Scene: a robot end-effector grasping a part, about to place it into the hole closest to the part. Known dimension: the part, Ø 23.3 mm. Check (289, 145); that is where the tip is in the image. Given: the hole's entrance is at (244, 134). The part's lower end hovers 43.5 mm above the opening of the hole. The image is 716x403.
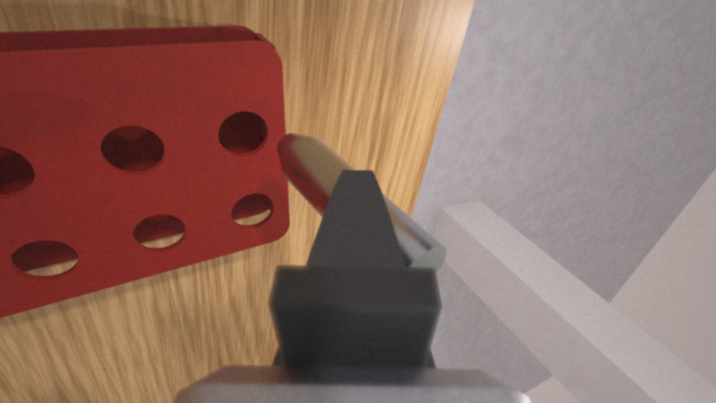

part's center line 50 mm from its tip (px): (353, 207)
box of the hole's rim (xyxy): [218, 111, 268, 156]
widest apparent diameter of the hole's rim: 51 px
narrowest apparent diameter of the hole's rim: 45 px
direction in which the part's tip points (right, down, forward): [-0.60, -0.57, 0.56]
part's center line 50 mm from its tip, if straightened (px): (335, 205)
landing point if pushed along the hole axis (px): (262, 109)
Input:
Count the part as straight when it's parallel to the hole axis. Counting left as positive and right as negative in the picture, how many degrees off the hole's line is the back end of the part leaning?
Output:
-9°
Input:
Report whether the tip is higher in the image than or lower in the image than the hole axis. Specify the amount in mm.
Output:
higher, 12.1 mm
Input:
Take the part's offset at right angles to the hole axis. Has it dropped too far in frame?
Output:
No
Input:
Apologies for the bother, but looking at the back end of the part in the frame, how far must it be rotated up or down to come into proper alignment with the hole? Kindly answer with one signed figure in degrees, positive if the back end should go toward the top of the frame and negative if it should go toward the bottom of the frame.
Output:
+5°
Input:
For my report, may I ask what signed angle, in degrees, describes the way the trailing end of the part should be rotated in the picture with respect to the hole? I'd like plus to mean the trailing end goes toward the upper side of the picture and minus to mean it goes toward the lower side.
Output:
+5°
